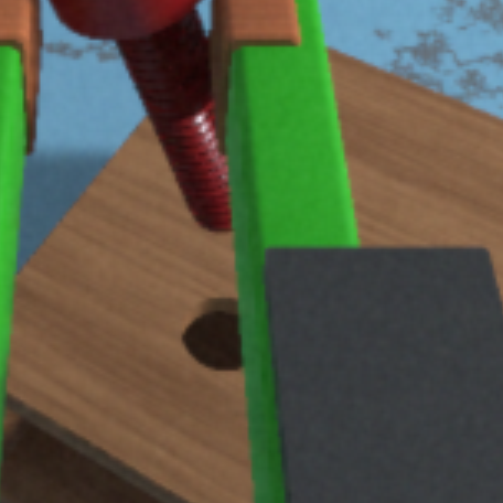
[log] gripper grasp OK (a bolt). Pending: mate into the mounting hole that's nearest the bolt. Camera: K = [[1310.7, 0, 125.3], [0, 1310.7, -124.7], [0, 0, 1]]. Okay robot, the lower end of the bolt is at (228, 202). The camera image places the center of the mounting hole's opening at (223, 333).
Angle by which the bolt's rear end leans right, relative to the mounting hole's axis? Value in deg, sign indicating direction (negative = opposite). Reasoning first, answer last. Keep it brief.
Tip at (228, 202)
30 mm back along its center line: (172, 65)
If it were straight, that would be at (239, 59)
The difference has a component of 66.2 px left
At about 7.41 px/mm, that's 66.2 / 7.41 = 8.9 mm
Its rear end leans asin(8.9 / 30) = 17° that way, so its tip points right
=> -17
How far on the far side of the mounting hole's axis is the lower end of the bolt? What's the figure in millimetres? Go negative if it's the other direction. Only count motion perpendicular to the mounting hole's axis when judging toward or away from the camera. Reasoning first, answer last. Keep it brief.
Tip at (228, 202), mounting hole at (223, 333)
Gap along the axis ≈ 22.2 mm
Pushed straight in, it lands at (221, 292)
Its miss has a component of 40.8 px farther from the camera
Scale that way ≈ 5.54 px/mm
Offset = 40.8 / 5.54 = 7.4 mm
=> 7.4
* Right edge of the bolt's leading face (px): (266, 198)
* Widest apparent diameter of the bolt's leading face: 77 px
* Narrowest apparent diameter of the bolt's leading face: 60 px
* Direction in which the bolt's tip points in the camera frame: [0.30, 0.76, 0.58]
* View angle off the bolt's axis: 40°
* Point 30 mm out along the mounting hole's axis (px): (232, 209)
